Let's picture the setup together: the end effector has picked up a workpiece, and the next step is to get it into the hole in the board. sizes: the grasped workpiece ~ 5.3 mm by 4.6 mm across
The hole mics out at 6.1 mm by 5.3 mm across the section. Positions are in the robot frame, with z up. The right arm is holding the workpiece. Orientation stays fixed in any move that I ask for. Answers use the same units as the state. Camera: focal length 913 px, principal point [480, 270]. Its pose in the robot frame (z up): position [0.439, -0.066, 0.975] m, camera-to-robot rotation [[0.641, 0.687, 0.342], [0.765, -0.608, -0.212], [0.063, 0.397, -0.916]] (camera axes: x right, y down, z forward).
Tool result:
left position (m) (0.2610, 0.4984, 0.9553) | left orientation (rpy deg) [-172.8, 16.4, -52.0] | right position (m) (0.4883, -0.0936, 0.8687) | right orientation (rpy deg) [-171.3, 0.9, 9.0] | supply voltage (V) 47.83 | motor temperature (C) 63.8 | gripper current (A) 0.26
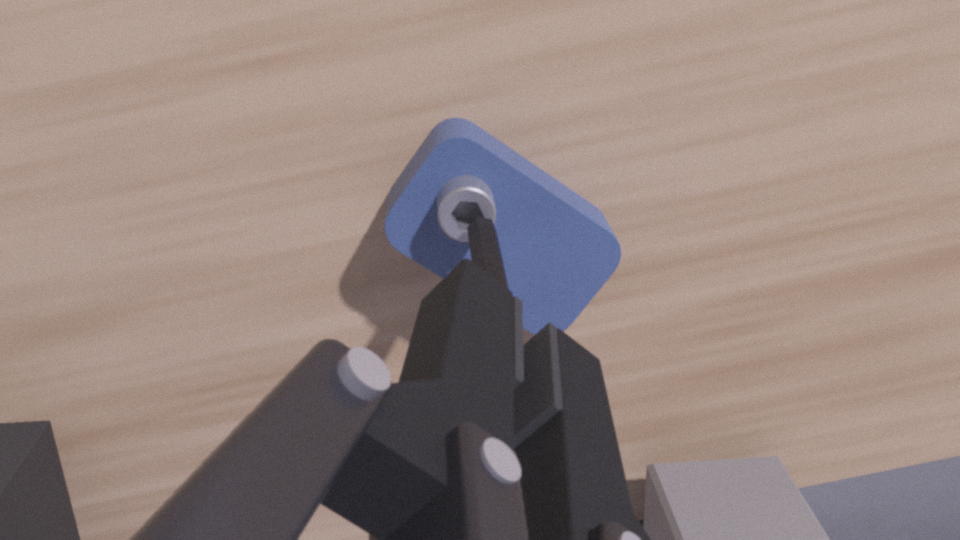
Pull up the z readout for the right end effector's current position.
0.8687 m
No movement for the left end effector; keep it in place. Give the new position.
(0.2610, 0.4984, 0.9553)
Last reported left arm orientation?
[-172.8, 16.4, -52.0]
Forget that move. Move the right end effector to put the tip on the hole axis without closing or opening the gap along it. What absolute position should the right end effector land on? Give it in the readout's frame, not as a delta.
(0.4856, -0.0945, 0.8687)
